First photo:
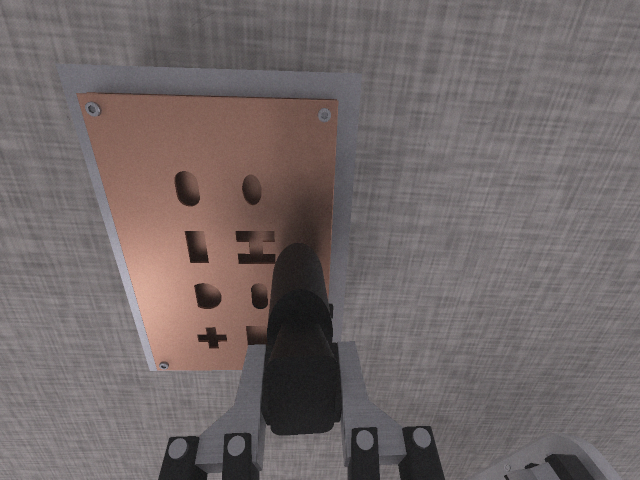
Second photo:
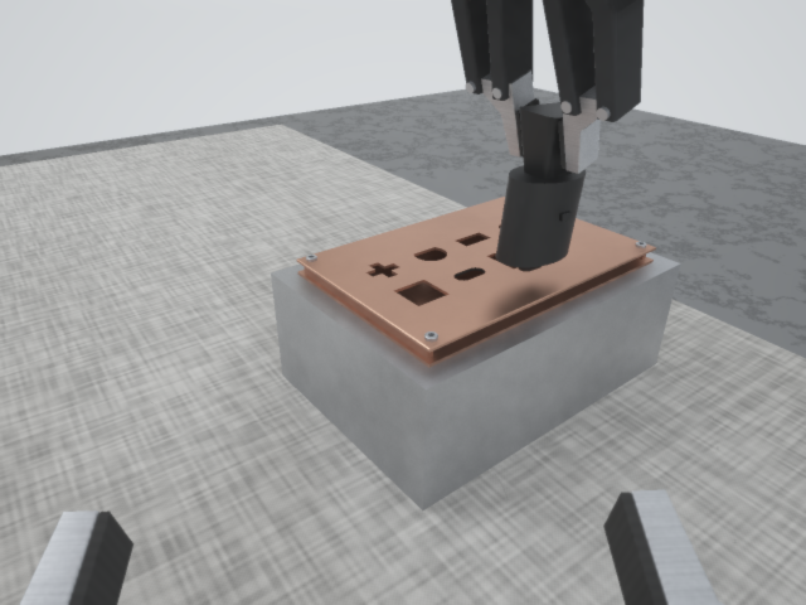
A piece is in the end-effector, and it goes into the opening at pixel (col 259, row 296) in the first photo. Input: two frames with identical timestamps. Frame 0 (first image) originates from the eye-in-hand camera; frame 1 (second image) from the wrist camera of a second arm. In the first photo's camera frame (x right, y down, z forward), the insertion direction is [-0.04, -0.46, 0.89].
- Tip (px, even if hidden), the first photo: (297, 274)
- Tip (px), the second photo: (529, 267)
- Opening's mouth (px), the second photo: (469, 273)
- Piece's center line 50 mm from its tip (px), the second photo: (550, 159)
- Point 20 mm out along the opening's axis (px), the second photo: (472, 234)
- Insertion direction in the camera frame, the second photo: [0.00, 0.87, 0.49]
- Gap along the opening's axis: 6.1 mm
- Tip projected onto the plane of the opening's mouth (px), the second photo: (528, 279)
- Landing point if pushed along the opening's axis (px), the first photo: (298, 268)
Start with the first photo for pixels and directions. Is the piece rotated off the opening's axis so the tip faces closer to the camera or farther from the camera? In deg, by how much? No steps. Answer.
Farther, 3°
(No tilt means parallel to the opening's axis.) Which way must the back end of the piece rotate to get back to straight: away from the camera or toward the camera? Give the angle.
Away from the camera, 3°
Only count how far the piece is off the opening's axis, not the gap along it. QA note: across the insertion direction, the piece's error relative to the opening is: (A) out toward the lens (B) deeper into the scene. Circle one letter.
A
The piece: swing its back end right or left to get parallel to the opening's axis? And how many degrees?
Left, 2°
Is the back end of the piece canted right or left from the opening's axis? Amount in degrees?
Right, 2°
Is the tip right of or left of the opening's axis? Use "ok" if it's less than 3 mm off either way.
Right
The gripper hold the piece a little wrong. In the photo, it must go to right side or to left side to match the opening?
Left side
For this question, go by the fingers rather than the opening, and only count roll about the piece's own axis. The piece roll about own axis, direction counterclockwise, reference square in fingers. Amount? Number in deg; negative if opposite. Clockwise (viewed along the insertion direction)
-2
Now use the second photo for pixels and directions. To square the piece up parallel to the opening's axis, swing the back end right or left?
Left
